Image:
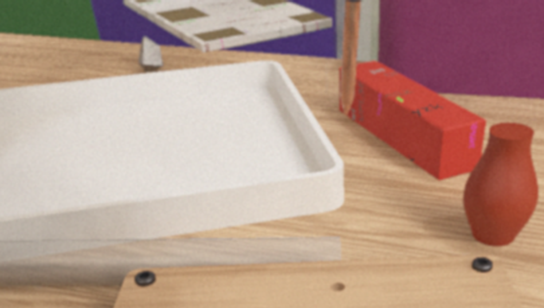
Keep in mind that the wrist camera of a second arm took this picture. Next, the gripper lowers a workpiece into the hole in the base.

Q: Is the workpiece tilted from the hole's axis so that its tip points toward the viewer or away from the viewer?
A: Away
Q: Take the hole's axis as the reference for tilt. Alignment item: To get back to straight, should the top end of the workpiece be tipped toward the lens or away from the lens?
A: The top end should be tipped 10° away from the lens.
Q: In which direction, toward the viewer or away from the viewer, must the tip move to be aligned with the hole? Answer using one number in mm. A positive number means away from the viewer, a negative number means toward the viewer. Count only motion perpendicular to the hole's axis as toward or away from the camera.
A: -2.7
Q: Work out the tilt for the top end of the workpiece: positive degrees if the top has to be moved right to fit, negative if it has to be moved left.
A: -4°
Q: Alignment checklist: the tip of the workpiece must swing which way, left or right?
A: right
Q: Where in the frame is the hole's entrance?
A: (337, 286)
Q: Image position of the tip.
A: (345, 115)
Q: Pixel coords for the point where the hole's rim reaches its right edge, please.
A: (345, 286)
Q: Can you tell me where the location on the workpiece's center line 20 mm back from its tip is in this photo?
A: (352, 12)
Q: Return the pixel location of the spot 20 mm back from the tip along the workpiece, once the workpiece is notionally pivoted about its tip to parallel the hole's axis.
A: (344, 6)
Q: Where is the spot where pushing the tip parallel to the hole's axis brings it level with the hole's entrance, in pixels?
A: (347, 280)
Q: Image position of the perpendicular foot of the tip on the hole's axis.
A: (334, 120)
